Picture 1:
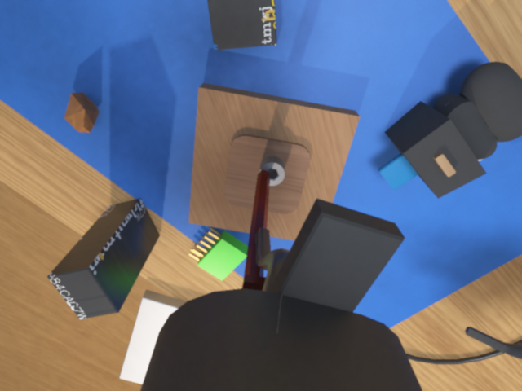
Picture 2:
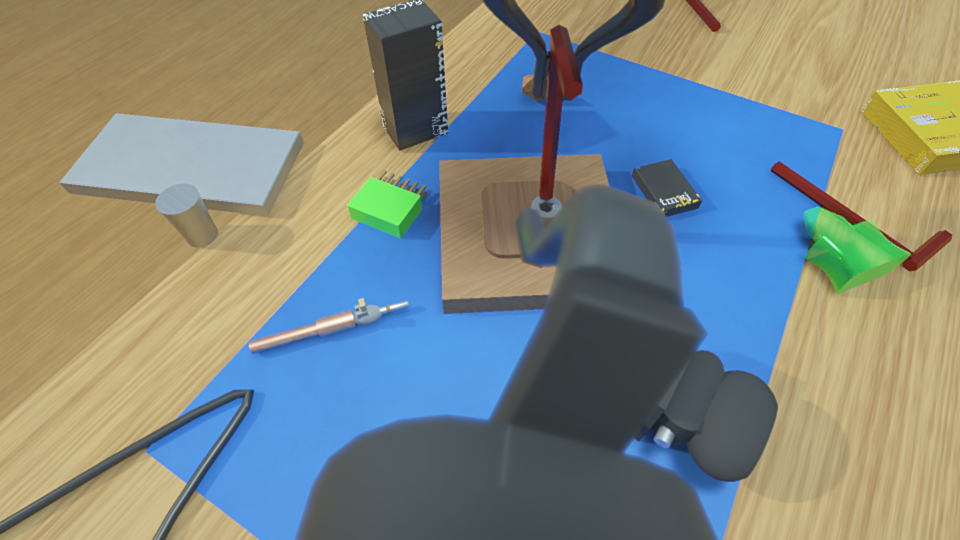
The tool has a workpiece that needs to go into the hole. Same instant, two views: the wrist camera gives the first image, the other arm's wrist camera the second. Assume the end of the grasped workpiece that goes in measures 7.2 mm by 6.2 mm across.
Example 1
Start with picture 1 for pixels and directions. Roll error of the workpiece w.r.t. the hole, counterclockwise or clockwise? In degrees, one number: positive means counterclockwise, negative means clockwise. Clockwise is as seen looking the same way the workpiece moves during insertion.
0
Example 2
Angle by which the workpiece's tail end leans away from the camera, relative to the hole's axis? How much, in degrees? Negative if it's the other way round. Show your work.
If it were straight, the workpiece would be seen about 25° from end-on
It's seen about 28° from end-on
Its tail end leans 28 - 25 = 3° away from the camera, so its tip points towards the camera
So: 3
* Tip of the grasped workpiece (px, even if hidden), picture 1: (264, 174)
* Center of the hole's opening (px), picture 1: (271, 174)
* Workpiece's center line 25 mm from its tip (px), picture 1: (261, 198)
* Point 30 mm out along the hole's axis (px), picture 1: (270, 200)
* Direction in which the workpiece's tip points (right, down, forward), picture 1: [0.05, -0.52, 0.85]
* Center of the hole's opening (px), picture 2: (546, 206)
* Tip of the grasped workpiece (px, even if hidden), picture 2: (545, 196)
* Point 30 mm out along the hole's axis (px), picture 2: (553, 160)
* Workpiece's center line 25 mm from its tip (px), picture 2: (549, 158)
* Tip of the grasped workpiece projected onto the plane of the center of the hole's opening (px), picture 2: (545, 199)
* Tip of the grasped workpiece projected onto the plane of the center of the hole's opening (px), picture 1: (264, 173)
